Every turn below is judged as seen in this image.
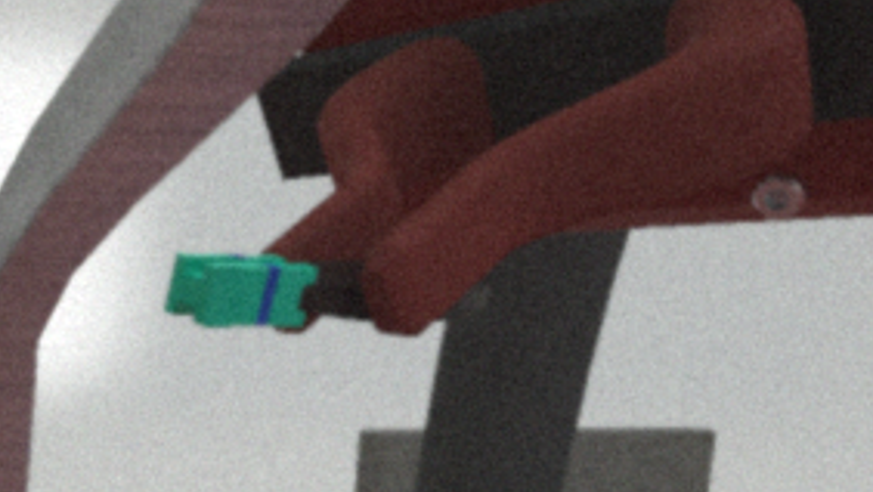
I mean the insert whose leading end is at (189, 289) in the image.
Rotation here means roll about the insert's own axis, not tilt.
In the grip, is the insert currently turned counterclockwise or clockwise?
clockwise
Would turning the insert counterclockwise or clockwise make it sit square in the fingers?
counterclockwise
